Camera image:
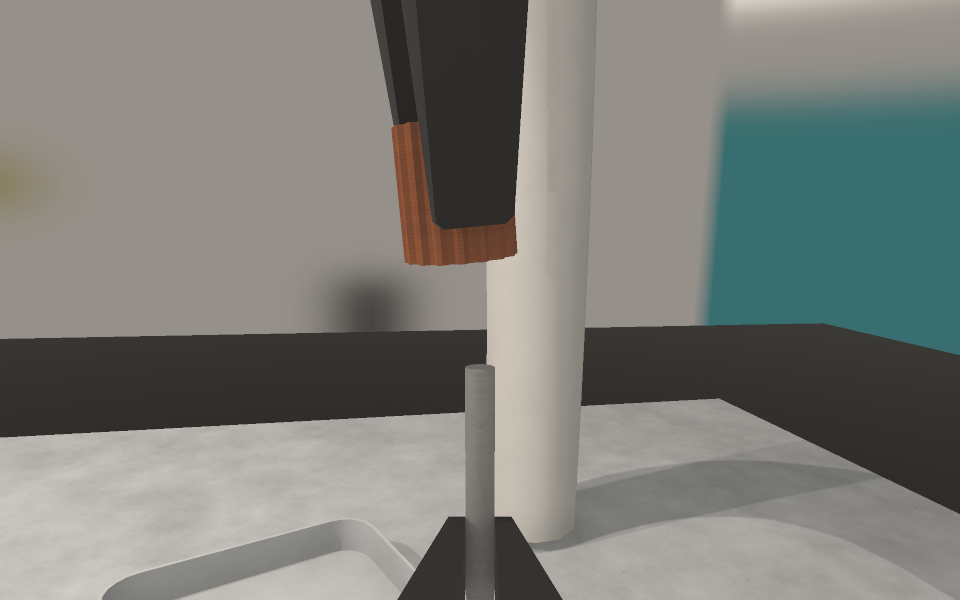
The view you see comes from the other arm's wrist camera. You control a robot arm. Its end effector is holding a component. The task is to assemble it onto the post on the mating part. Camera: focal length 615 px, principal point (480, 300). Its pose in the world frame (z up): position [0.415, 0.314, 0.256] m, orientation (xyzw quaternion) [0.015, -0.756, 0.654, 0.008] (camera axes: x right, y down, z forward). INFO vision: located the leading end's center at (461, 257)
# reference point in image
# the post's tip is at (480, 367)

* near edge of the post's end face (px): (480, 371)
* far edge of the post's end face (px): (479, 364)
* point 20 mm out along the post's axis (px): (480, 253)
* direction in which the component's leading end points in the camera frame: [0.08, 0.98, 0.19]
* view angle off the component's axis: 83°
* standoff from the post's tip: 19 mm
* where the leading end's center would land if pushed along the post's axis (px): (461, 356)

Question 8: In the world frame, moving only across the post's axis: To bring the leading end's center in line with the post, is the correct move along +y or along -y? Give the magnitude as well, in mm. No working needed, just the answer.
+y, 8 mm

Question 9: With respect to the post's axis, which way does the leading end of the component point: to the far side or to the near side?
far side

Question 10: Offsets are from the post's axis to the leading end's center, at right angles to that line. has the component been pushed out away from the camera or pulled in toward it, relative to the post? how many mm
pushed out away from the camera, 8 mm

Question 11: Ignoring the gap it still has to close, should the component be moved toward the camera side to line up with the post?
Yes

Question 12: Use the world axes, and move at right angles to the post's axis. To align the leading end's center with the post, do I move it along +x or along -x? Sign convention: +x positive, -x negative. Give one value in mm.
-4

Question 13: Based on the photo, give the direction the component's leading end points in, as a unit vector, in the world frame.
[-0.11, -0.05, -0.99]

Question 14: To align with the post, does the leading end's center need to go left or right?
right

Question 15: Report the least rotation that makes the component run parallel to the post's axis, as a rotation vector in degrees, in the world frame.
[3, -4, 0]
